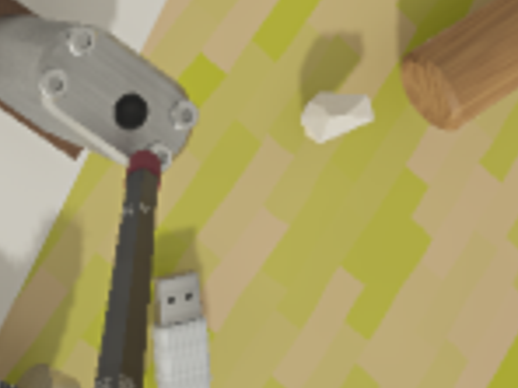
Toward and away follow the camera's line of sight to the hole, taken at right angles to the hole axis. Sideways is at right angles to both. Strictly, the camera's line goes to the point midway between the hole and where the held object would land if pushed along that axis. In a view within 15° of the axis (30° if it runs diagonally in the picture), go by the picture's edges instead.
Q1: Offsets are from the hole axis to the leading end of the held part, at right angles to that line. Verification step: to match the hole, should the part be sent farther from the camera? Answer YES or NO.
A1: NO
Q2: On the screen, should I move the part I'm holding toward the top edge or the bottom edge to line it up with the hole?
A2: top
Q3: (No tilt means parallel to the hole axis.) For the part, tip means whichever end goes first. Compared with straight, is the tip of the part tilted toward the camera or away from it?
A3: The tip is tilted 19.2° away from the camera.
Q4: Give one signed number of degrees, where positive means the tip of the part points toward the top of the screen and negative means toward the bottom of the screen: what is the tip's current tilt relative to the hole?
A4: 14.9
